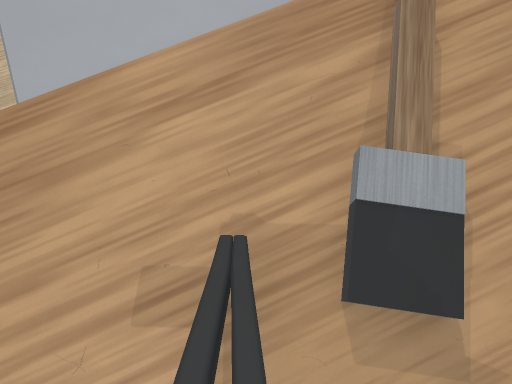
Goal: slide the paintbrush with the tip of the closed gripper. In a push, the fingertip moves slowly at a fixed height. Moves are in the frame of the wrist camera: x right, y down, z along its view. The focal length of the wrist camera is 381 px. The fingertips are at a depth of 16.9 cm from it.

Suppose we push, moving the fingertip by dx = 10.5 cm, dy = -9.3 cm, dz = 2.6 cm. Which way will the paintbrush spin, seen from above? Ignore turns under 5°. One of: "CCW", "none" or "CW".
CW
